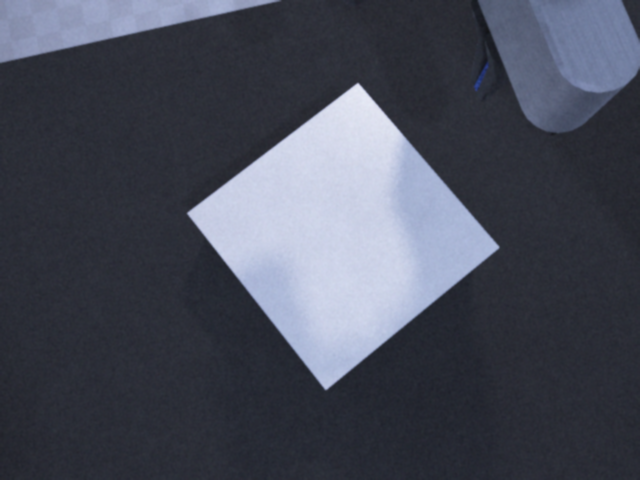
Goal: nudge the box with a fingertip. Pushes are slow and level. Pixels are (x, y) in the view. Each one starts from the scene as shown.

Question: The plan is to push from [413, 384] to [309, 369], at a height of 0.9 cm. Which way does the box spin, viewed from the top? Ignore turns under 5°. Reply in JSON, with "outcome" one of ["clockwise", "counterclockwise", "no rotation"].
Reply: {"outcome": "clockwise"}

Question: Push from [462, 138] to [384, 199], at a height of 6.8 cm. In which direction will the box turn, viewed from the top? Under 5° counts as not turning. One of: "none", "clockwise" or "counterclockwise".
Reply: none

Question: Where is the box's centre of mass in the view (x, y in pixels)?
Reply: [340, 241]

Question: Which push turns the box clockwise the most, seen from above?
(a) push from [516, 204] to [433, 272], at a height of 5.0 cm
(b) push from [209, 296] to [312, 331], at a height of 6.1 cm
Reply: (a)

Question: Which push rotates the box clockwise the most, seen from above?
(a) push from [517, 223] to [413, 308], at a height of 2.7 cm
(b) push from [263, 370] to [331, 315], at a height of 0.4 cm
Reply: (a)

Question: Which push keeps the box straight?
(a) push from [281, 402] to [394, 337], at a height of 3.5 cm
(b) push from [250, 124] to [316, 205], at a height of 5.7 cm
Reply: (b)
